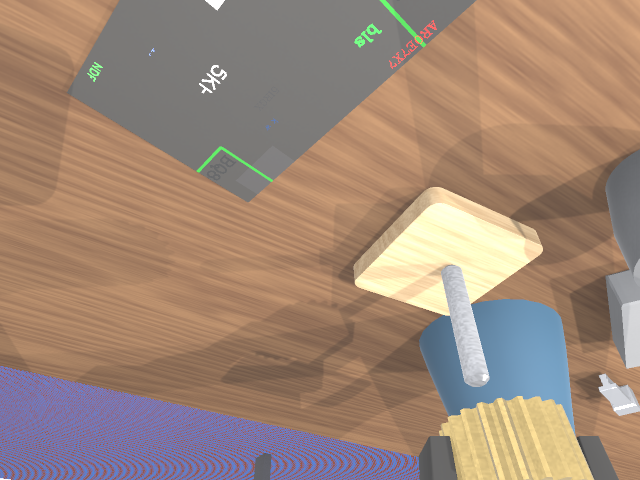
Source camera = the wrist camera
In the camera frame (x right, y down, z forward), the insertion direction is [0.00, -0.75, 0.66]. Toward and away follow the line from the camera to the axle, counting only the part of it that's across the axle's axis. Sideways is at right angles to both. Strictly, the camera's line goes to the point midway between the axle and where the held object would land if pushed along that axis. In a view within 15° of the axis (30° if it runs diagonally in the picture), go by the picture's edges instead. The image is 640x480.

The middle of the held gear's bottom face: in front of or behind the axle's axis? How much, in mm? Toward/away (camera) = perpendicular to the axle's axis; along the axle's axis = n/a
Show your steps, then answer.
Leading end at [500, 423], axle at [478, 383]
Gap along the axis ≈ 13.6 mm
Pushed straight on, it lands at [486, 370]
Its miss has a component of 11.6 px toward the viewer
Scale that way ≈ 1.55 px/mm
Offset = 11.6 / 1.55 = 7.5 mm
Answer: in front, 7.5 mm

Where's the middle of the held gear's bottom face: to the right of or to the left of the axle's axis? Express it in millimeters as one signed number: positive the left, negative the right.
-3.0

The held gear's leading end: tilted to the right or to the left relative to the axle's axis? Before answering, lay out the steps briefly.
Leading end at [500, 423]
10 mm back along its center line: [514, 467]
If it were straight, that would be at [511, 468]
The difference has a component of 2.9 px to the right
At about 4.62 px/mm, that's 2.9 / 4.62 = 0.6 mm
Its rear end leans asin(0.6 / 10) = 3° that way, so its leading end points to the left
Answer: left
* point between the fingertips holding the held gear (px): [503, 447]
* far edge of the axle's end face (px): [478, 386]
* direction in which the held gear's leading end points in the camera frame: [-0.05, -0.71, 0.70]
